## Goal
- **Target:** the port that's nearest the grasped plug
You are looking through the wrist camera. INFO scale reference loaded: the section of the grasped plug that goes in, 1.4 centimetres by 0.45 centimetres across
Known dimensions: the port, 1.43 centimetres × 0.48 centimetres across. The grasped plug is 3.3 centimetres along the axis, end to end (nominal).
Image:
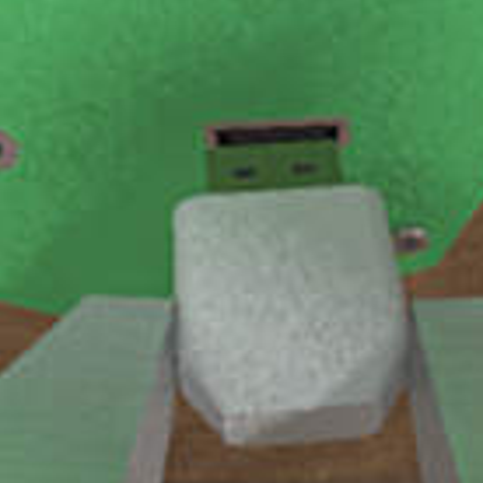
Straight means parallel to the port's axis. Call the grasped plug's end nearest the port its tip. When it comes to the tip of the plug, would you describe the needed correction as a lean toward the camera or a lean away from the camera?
Toward
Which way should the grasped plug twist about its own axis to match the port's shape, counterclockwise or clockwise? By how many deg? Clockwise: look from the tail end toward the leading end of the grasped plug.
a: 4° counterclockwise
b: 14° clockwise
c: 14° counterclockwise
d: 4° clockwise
a
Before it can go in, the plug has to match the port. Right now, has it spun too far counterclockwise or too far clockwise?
clockwise
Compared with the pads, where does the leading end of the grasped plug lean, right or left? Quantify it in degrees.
6° left
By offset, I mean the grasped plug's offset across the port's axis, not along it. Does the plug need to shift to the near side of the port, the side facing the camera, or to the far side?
far
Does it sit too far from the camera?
No.
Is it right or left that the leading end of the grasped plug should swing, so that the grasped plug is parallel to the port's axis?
right
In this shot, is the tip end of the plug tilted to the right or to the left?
It's tilted to the left.
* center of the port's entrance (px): (277, 140)
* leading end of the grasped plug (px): (271, 157)
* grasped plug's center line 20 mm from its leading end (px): (288, 305)
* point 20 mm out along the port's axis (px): (274, 281)
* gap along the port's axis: 0.007 m
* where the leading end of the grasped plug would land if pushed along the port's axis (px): (272, 110)
